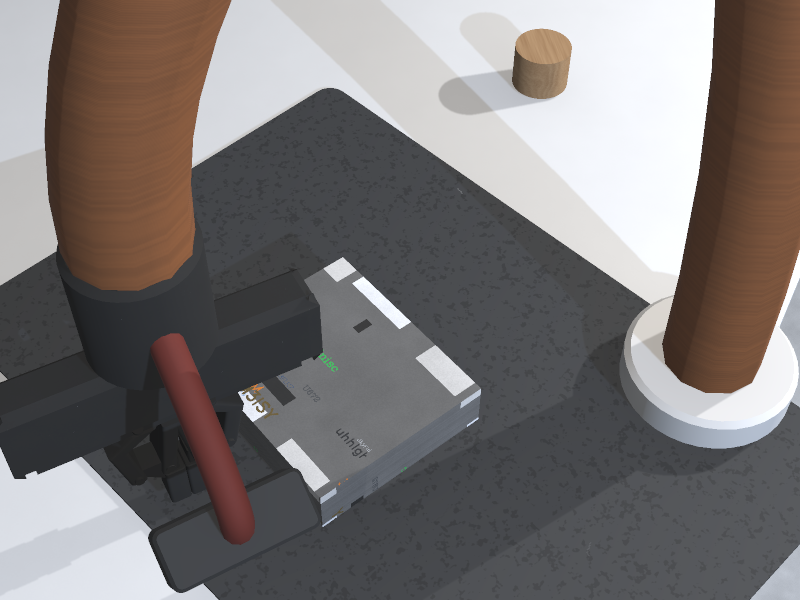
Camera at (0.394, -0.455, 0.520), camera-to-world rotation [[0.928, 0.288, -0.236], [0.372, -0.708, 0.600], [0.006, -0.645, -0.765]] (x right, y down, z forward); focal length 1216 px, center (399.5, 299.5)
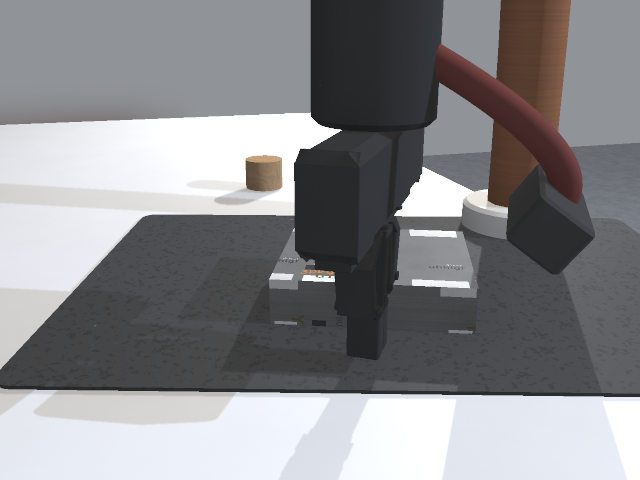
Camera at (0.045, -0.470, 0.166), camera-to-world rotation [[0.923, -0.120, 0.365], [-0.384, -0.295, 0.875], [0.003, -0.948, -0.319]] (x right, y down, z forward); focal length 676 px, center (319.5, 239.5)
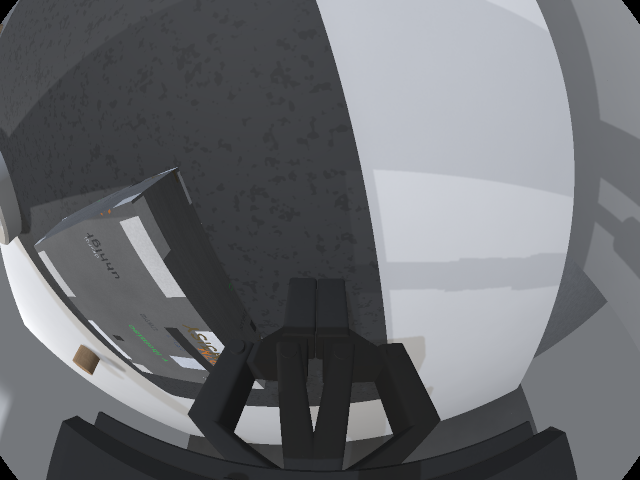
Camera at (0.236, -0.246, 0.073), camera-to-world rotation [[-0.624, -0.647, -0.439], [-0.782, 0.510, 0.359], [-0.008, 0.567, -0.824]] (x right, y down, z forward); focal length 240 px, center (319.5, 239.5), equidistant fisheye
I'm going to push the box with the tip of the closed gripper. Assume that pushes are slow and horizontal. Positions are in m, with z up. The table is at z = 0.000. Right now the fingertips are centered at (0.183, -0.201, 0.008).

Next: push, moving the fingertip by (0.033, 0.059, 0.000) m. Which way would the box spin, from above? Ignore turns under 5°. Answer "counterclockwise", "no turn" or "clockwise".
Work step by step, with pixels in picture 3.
The push goes from (316, 292) to (178, 300).
In picture 3, it goes mostly left.
The center of mass is at (145, 308). Projected to the push's height, it's at (149, 300).
The push's line passes through the center of mass.
Pushing left, through the center of mass, slides it with almost no turn.
Answer: no turn
